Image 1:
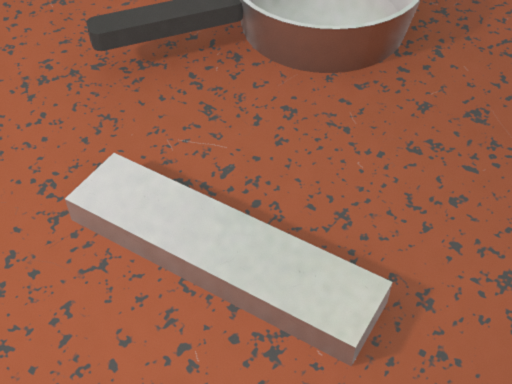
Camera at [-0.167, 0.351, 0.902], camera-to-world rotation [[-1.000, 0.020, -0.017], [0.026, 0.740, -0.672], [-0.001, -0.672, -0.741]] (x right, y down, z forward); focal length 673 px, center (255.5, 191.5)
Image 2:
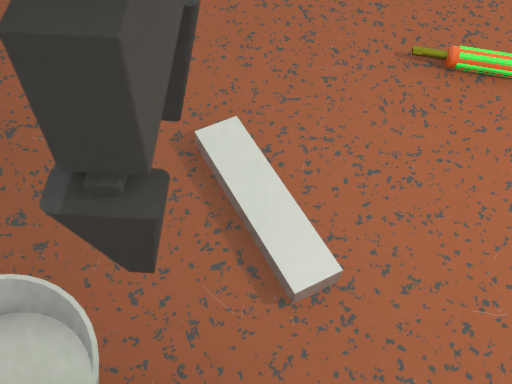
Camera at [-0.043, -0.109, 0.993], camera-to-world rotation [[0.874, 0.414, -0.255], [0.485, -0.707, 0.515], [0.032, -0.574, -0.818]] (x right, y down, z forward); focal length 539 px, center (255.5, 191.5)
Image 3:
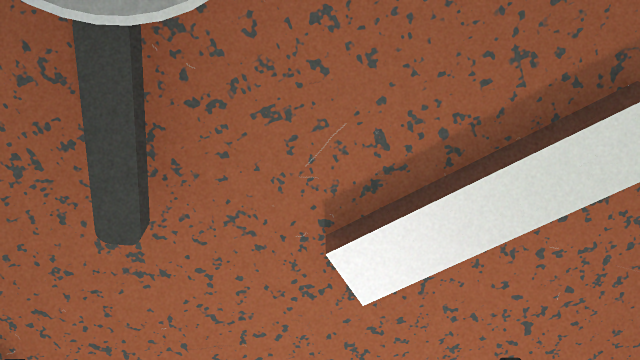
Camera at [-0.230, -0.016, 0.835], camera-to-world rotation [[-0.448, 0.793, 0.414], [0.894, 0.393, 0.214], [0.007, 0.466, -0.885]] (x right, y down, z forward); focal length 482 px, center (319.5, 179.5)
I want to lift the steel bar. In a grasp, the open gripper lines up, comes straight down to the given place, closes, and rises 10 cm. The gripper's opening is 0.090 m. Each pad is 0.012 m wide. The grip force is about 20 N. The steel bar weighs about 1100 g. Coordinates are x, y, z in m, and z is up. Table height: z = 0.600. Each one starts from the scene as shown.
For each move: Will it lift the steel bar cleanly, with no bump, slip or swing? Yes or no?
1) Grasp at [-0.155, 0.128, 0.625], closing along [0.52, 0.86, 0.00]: No
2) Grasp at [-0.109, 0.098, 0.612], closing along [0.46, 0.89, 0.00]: No
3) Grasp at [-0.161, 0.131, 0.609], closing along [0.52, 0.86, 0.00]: Yes
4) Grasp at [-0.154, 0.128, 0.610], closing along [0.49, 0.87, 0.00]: Yes
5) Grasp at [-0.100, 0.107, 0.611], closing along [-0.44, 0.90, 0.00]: No
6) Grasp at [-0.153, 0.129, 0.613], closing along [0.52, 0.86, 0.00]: Yes
